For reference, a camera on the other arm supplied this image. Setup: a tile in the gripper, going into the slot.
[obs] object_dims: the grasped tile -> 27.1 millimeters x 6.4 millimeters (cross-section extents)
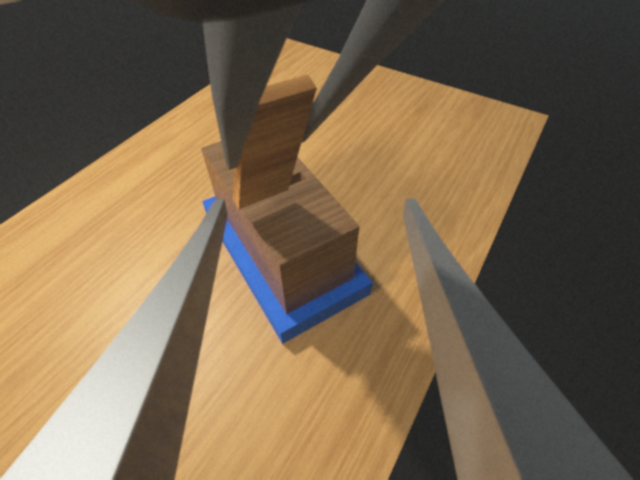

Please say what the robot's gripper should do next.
Tilt the tile's back end 9 degrees to the left and 18 degrees further from the camera, pivoting on its bottom. Move the tile 11 mm to the right and 17 mm further from the camera. Then push it straight in.
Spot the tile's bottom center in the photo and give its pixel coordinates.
x=261, y=194
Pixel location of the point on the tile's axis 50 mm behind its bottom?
x=270, y=132
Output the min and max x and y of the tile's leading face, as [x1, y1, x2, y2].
[232, 180, 288, 209]
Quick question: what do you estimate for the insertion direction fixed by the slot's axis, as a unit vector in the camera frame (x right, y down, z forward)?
[0.00, 0.62, 0.78]
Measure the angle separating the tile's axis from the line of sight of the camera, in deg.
28 degrees
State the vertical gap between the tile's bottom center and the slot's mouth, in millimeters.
10 mm
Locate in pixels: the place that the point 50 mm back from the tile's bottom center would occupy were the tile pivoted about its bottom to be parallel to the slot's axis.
x=246, y=104
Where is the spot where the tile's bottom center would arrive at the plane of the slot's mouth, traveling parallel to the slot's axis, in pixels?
x=263, y=209
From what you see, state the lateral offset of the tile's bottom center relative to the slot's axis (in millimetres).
20 mm
